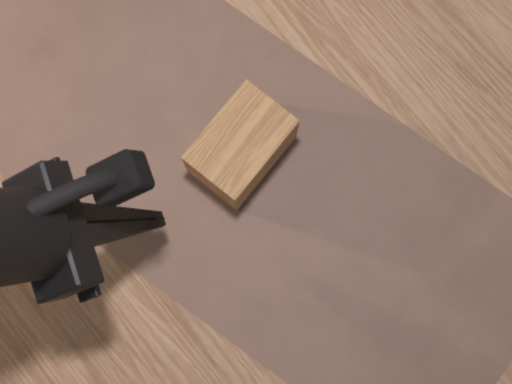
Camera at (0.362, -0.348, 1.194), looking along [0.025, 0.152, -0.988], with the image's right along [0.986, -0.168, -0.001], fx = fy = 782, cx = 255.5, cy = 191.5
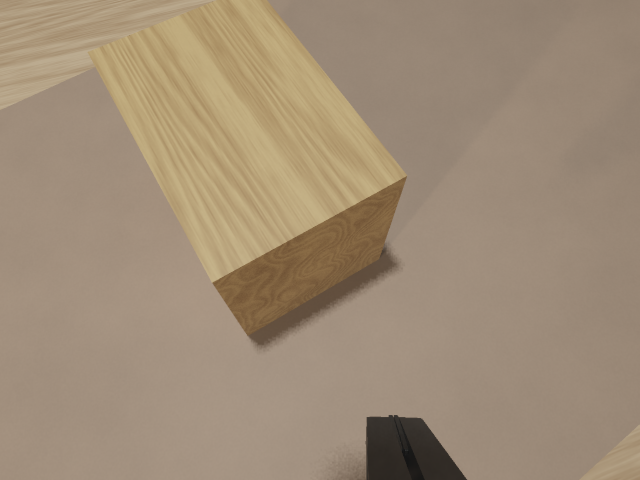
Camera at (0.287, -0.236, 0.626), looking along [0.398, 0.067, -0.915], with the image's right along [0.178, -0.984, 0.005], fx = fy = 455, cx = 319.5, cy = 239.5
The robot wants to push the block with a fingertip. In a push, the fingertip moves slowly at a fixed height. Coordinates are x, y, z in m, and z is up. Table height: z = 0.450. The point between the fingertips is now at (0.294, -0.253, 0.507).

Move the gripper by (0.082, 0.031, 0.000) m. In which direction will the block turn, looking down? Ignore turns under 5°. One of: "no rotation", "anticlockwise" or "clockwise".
anticlockwise

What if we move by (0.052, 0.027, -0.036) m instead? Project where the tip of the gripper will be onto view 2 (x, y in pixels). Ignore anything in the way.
(320, 263)

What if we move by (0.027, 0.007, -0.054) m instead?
(361, 349)
